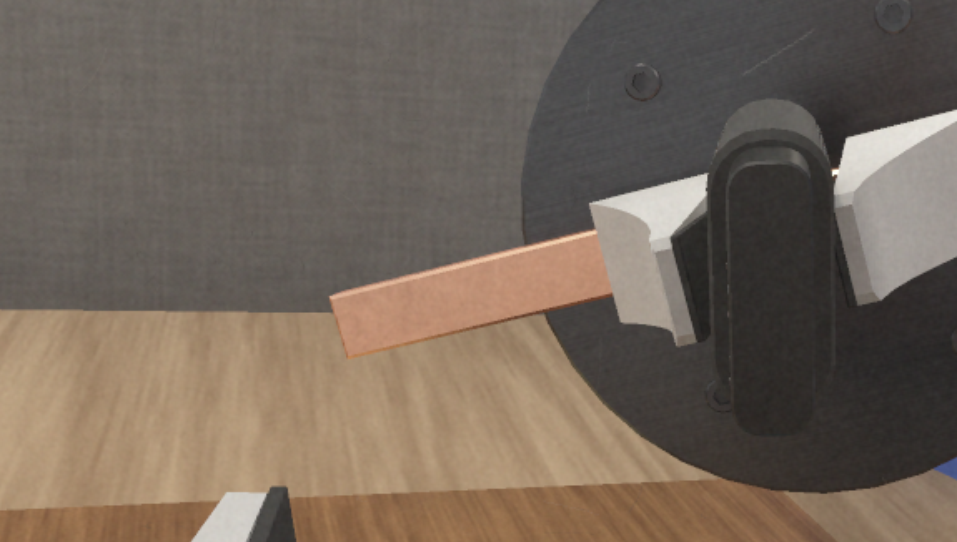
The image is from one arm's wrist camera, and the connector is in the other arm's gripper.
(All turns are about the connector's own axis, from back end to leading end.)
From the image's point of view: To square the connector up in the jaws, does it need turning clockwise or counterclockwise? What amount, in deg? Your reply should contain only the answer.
Counterclockwise, 13 deg
